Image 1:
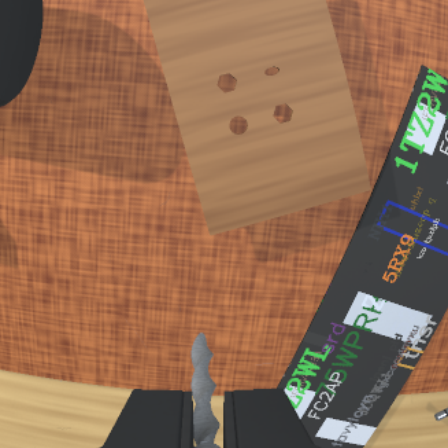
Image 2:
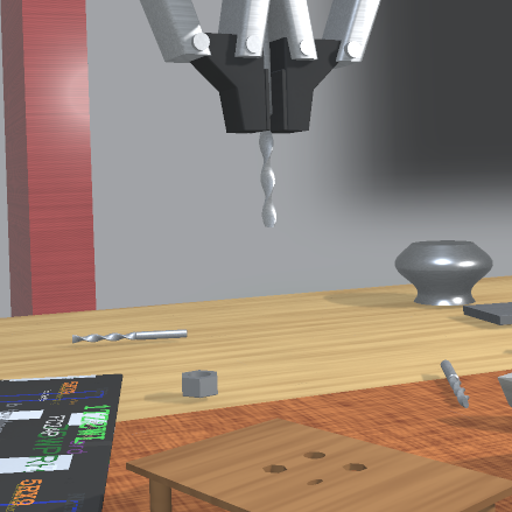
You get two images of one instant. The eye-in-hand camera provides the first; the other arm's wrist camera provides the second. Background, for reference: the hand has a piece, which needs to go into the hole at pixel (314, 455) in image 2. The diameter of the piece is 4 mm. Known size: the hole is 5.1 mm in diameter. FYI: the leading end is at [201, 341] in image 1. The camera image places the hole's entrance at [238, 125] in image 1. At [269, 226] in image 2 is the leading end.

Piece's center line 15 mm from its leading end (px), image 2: [267, 172]
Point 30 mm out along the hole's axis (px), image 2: [309, 325]
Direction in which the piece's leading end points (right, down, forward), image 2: [0.04, 1.00, 0.02]
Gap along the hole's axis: 50.6 mm
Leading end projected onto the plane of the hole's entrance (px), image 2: [276, 411]
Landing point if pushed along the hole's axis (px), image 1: [200, 254]

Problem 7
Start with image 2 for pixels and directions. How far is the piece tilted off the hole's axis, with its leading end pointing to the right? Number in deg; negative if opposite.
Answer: 0.2

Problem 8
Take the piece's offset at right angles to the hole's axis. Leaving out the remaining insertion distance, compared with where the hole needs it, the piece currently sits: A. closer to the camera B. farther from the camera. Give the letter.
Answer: B

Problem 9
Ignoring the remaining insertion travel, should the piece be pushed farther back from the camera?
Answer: No.

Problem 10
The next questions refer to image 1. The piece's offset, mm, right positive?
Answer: -10.5 mm
